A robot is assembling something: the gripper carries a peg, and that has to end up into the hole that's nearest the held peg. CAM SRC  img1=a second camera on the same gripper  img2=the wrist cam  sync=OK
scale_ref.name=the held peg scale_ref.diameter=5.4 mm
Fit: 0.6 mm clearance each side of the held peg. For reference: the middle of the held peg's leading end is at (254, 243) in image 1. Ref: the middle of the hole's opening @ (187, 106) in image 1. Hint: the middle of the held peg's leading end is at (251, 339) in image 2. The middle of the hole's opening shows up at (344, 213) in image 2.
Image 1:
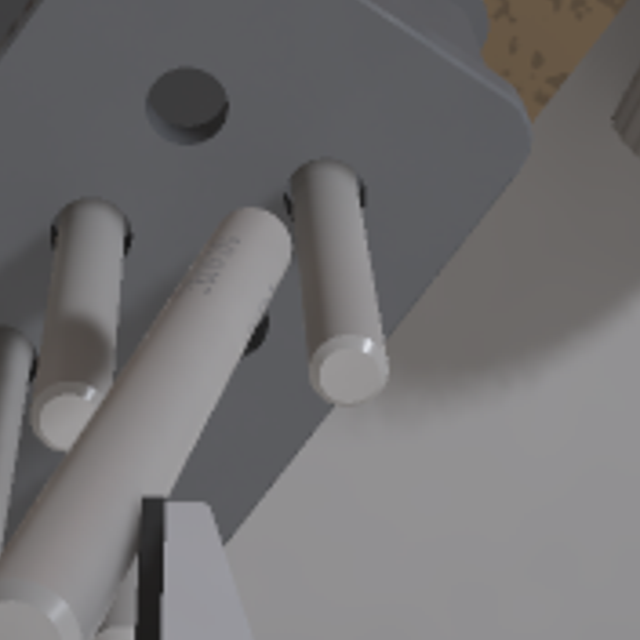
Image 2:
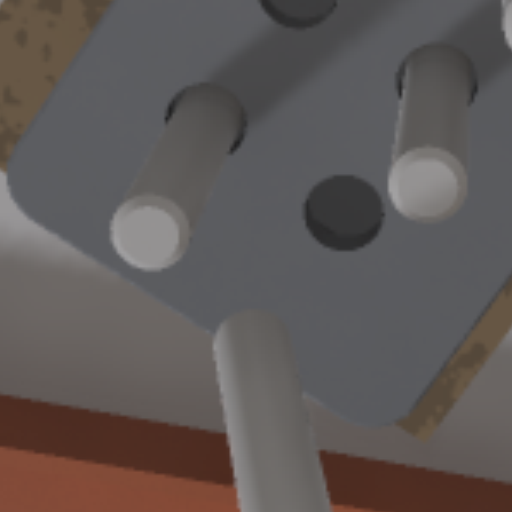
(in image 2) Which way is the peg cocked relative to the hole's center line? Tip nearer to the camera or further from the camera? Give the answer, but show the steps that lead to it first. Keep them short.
Tip at (251, 339)
20 mm back along its center line: (282, 493)
If it were straight, that would be at (215, 457)
The difference has a component of 23.0 px further from the camera
At about 15.15 px/mm, that's 23.0 / 15.15 = 1.5 mm
Its back end leans asin(1.5 / 20) = 4° that way, so its tip points nearer to the camera
=> nearer
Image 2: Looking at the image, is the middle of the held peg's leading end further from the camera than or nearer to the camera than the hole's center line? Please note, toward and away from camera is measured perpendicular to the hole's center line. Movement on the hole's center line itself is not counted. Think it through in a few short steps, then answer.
Image 2: tip at (251, 339), hole at (344, 213)
Image 1: tip at (254, 243), hole at (187, 106)
Let g be the gap along the axis, d the offset away from image 2's camera, and s the offset to the right in image 2
s ≈ -4.4 mm
In image 2 it looks 10.0 mm out along the axis: 0.31 g + 0.95 d + 0.04 s = 10.0
In image 1 it looks 9.1 mm out along the axis: 0.36 g - 0.9 d - 0.22 s = 9.1
Solving: g = 27.2 mm, d = 1.8 mm
=> further
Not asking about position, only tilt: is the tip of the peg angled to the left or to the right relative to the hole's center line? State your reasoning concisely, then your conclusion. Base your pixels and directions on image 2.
Tip at (251, 339)
20 mm back along its center line: (282, 493)
If it were straight, that would be at (215, 457)
The difference has a component of 73.5 px to the right
At about 16.47 px/mm, that's 73.5 / 16.47 = 4.5 mm
Its back end leans asin(4.5 / 20) = 13° that way, so its tip points to the left
=> left
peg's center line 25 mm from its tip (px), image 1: (177, 373)
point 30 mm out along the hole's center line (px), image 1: (184, 271)
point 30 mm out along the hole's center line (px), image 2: (315, 343)
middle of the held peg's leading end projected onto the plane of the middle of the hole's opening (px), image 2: (287, 221)
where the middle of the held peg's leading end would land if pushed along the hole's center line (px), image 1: (246, 98)
